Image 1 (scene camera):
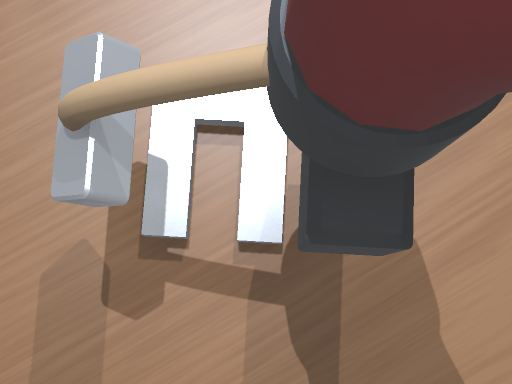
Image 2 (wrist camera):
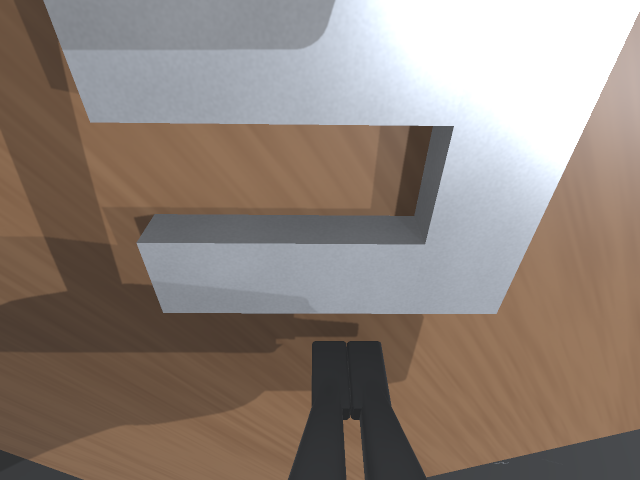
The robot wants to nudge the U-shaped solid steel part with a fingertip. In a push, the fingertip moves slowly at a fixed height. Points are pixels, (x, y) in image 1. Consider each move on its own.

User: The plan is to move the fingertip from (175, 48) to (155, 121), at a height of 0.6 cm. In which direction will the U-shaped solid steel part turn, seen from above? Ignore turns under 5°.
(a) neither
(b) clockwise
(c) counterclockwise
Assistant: c

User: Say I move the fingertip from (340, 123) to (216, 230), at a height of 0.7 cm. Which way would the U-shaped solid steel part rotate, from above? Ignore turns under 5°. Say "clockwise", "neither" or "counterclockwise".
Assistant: clockwise

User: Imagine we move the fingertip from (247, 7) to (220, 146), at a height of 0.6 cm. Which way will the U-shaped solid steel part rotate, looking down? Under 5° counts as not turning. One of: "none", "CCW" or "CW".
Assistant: none

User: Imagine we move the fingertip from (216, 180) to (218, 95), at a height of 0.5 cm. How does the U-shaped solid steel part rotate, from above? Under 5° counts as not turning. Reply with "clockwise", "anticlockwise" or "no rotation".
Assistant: no rotation

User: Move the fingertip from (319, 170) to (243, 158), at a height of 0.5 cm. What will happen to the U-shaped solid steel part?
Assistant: It slides along with almost no turn.

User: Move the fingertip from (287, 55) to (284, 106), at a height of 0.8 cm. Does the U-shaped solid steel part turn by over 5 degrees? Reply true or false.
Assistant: true

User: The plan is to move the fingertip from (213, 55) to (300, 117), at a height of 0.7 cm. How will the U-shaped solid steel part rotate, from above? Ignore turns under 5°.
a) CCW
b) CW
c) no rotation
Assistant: b

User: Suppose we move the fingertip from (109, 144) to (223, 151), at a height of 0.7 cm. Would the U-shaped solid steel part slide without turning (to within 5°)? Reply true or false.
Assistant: true

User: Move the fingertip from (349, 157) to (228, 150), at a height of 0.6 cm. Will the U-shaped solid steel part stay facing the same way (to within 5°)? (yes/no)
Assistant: yes

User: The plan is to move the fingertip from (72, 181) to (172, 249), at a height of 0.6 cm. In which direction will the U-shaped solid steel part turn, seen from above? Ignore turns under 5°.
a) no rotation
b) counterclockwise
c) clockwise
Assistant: b

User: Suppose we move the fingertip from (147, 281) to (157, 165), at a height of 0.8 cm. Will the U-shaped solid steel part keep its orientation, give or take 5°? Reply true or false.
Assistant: false

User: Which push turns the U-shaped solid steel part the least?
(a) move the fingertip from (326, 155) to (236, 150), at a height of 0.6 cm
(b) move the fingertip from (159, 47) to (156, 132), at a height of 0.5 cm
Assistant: (a)
